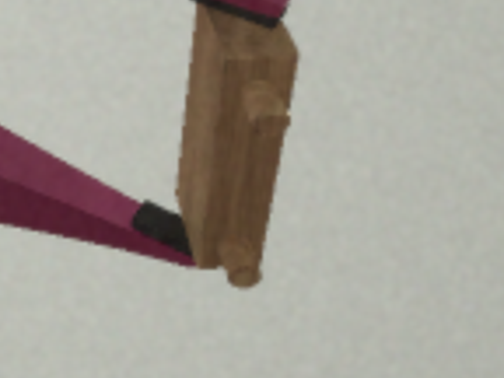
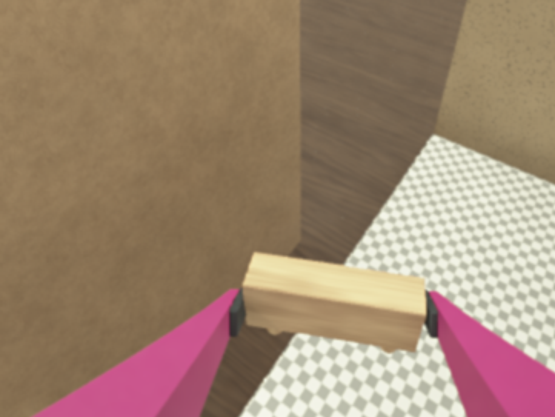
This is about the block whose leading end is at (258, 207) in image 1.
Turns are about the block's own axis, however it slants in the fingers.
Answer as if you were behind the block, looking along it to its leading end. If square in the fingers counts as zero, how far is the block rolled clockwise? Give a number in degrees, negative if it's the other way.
7.8

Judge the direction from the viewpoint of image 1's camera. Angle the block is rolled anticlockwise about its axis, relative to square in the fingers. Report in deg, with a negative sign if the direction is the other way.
7.8

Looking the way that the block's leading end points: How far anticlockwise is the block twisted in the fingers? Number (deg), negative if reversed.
-7.8

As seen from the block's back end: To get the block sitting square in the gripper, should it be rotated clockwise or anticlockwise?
anticlockwise

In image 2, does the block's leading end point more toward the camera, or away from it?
away
